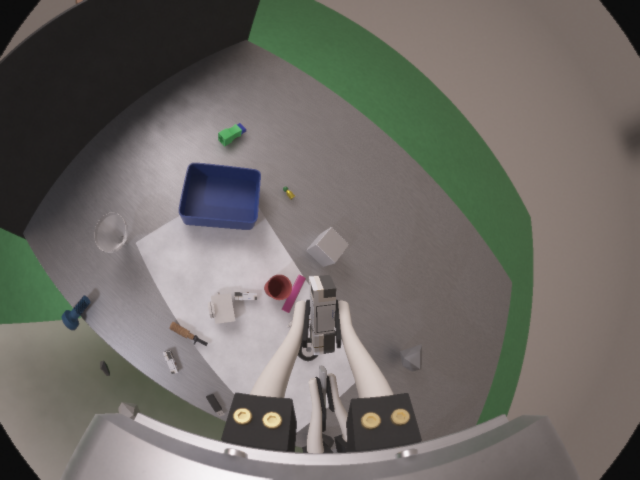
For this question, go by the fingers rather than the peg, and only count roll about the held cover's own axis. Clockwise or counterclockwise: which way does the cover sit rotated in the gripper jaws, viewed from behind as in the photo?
Counterclockwise
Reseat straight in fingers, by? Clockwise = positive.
+11°
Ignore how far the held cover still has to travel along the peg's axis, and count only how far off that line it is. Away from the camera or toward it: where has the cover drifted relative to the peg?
Away from it
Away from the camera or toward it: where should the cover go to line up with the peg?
Toward it
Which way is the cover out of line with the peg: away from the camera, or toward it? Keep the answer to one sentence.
It is out of line away from the camera.
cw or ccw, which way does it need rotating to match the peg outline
ccw
